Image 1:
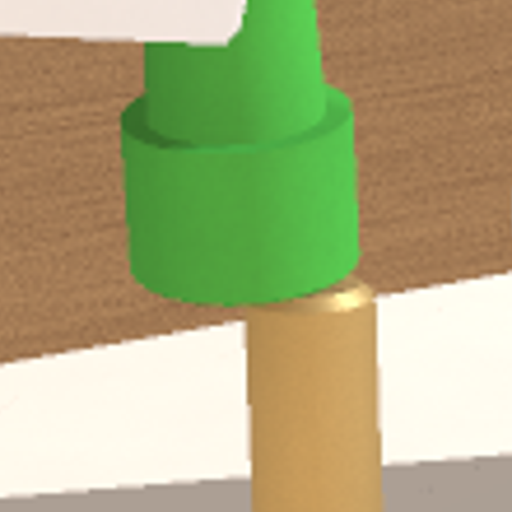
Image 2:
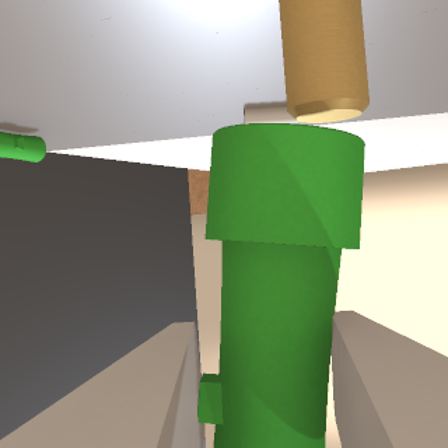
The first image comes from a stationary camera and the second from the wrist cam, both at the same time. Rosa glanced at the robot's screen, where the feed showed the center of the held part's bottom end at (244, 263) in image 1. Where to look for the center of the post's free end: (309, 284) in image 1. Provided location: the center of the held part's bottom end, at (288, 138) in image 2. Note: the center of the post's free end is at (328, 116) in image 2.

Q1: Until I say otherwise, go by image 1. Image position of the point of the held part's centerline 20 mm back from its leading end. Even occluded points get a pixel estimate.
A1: (232, 57)

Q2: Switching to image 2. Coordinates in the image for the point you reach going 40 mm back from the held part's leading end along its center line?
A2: (269, 434)

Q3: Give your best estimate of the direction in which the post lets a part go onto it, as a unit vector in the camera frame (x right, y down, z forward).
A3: [-0.07, -1.00, 0.06]

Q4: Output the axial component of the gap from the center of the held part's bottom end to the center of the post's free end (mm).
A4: 3.9 mm

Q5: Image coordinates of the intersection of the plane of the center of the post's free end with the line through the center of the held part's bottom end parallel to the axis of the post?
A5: (286, 111)

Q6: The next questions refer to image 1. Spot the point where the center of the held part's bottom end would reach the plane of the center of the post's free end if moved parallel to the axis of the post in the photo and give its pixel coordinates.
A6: (246, 304)

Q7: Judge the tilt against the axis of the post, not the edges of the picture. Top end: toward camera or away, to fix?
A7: away

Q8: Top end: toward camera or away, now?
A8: toward

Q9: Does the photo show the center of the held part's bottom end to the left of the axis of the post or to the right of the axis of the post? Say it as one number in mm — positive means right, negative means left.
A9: -5.8

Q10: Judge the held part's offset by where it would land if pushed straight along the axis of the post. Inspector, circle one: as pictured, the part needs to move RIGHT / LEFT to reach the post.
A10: Right

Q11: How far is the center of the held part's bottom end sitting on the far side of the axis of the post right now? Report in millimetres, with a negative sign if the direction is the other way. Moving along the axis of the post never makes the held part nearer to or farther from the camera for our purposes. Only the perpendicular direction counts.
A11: -6.8

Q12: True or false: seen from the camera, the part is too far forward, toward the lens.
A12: True
